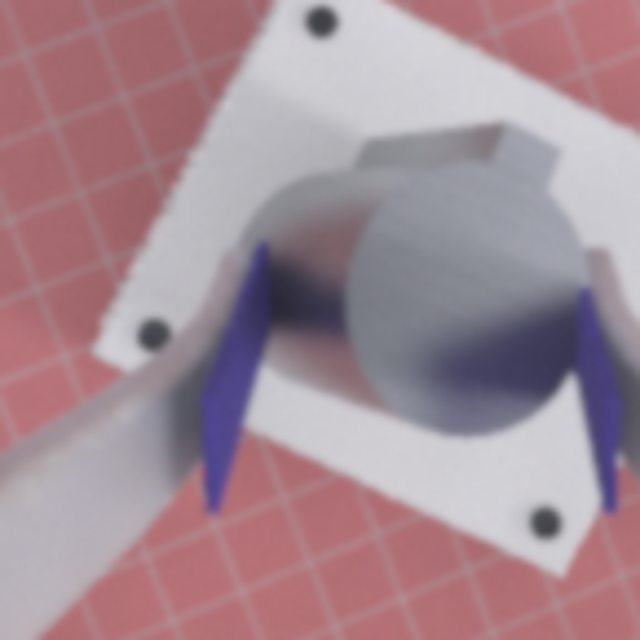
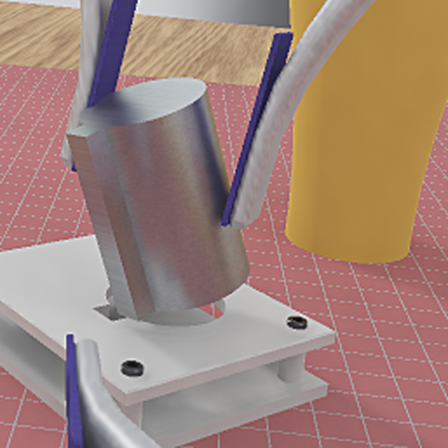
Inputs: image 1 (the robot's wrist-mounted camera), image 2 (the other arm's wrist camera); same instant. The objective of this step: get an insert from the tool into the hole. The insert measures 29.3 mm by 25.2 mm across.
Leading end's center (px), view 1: (335, 279)
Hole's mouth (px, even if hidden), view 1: (379, 290)
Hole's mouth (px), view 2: (165, 299)
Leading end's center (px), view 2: (188, 279)
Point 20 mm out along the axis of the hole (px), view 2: (174, 210)
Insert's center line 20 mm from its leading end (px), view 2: (165, 191)
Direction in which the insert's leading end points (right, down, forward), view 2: [0.27, 0.91, 0.30]
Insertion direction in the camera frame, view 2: [-0.06, 0.96, 0.27]
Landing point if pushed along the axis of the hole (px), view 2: (185, 312)
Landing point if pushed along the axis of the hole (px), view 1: (331, 263)
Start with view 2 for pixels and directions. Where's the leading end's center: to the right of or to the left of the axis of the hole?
Right
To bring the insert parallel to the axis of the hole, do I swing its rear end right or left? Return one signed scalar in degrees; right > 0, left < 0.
18.6
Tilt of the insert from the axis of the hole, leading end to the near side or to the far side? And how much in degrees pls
5.9° to the far side
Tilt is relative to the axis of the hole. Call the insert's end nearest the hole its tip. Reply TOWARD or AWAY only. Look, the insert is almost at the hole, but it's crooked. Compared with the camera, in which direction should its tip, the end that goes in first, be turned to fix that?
TOWARD
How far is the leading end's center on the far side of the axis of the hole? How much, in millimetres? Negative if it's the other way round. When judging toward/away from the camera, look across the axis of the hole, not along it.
-5.3
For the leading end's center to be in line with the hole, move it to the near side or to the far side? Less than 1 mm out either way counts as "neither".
Far side
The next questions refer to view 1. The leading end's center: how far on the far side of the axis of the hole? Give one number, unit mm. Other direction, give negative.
-5.0
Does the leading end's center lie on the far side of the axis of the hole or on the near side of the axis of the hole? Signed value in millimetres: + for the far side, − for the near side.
-5.0
